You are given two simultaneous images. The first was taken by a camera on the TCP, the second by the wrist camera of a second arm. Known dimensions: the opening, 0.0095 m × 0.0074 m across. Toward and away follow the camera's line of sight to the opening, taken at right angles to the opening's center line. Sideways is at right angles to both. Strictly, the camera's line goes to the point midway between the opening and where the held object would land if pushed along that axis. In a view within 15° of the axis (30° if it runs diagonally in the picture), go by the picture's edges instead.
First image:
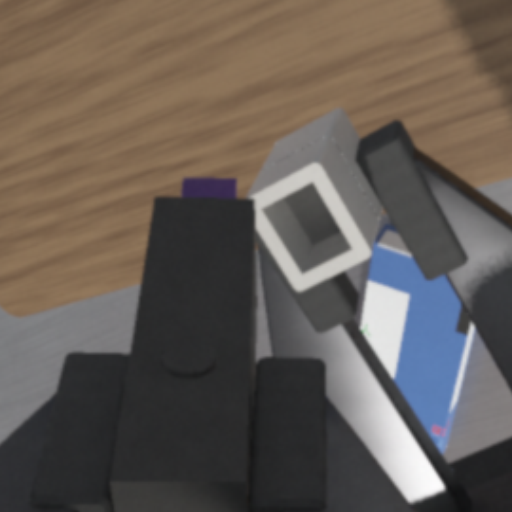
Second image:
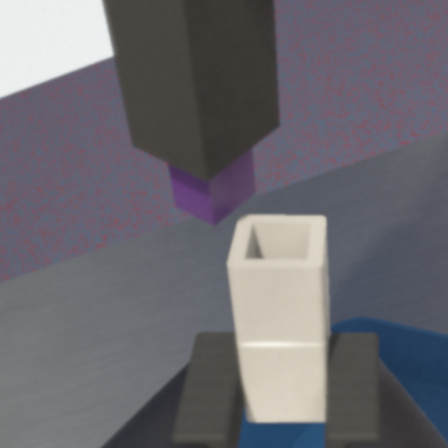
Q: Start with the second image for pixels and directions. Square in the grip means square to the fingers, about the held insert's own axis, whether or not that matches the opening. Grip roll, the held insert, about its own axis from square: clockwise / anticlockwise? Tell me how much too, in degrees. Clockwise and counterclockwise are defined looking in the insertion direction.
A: 0.0°

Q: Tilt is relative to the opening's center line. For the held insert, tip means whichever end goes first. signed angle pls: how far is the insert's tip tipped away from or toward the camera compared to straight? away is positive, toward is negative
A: +13.3°

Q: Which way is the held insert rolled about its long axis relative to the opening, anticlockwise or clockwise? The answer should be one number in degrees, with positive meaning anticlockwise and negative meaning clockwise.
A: -32.8

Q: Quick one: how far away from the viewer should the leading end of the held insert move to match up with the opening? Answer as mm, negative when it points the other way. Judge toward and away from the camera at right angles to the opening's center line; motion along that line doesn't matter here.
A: -9
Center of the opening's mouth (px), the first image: [307, 229]
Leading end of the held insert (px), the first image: [211, 207]
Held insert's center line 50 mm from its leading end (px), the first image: [187, 497]
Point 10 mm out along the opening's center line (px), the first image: [294, 260]
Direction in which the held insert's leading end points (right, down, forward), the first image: [-0.08, -0.69, 0.72]
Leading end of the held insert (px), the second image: [216, 201]
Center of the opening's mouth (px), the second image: [279, 240]
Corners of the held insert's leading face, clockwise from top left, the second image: [177, 208], [218, 177], [254, 194], [214, 226]
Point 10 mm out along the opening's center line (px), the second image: [272, 161]
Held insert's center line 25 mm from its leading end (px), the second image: [192, 8]
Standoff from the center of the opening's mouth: 1 mm
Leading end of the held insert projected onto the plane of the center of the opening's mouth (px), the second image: [217, 210]
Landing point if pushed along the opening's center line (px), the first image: [213, 204]

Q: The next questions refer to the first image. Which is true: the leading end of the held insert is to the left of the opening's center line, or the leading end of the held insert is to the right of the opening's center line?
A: Left

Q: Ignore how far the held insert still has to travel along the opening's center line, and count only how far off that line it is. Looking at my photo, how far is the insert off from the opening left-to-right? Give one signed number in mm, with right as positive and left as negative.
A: -11 mm
